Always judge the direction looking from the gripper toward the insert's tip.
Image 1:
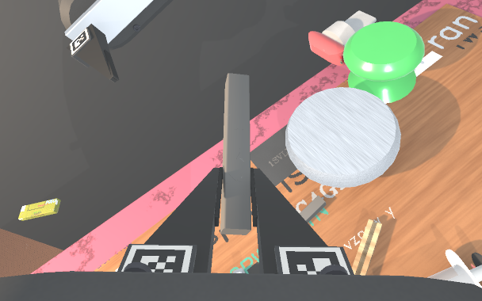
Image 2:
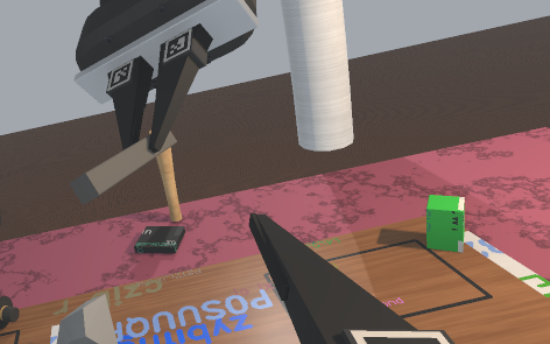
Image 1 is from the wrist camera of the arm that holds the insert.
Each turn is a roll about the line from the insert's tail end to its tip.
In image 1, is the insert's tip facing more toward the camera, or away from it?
away
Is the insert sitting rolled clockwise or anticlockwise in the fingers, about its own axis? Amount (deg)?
9° clockwise
